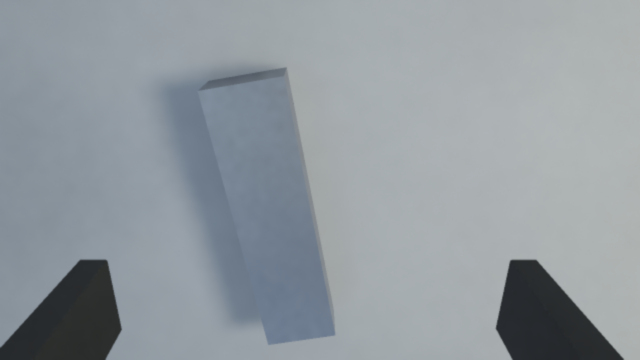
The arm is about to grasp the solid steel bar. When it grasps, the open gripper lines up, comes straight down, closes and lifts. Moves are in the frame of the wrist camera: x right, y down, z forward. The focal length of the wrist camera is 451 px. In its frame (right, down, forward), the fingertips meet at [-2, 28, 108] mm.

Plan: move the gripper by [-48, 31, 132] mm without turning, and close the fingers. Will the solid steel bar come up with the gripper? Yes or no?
No

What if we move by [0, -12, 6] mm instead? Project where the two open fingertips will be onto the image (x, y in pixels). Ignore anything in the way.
[128, 242] and [493, 242]

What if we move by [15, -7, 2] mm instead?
[178, 267] and [559, 267]
